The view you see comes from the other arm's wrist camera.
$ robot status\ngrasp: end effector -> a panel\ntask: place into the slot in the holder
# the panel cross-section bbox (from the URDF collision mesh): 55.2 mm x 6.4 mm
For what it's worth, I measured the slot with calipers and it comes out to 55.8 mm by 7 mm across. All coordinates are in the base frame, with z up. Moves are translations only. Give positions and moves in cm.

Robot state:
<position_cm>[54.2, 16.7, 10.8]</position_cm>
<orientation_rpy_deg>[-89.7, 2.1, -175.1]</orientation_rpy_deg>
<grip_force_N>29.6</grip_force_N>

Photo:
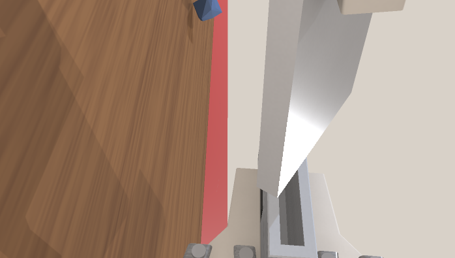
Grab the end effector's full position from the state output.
[54.2, 16.7, 10.8]

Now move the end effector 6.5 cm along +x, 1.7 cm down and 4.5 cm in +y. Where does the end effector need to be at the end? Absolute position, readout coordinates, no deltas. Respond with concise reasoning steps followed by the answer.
Now at [54.2, 16.7, 10.8]
Move by [6.5, 4.5, -1.7]
x: 54.2 + 6.5 = 60.7
y: 16.7 + 4.5 = 21.2
z: 10.8 - 1.7 = 9.1
=> [60.7, 21.2, 9.1]
